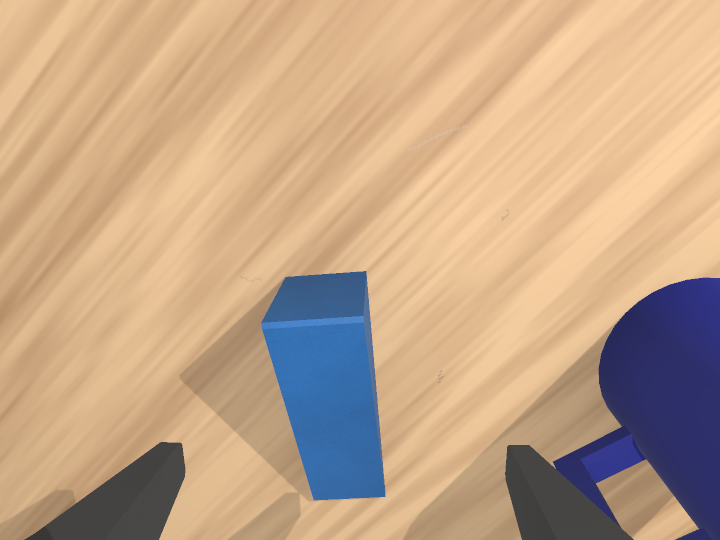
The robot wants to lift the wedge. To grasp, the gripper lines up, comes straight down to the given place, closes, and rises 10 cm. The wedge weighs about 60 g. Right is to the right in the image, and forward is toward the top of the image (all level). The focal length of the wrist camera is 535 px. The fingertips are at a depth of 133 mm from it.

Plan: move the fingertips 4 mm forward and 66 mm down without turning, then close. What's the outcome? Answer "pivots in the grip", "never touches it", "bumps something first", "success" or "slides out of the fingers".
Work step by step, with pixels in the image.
Open fingertips: (246, 334) and (466, 334)
Their height above the table: 7 mm
Way in: clear.
The fingers overlap it by 31 mm from their tips.
Width at the pads: 29 mm
Once gripped, the pads press on it head-on.
Weight: about 60 g
Center of mass: (331, 377), 14 mm horizontally from the middle of where it's gripped
The pads can hold that.
Answer: success
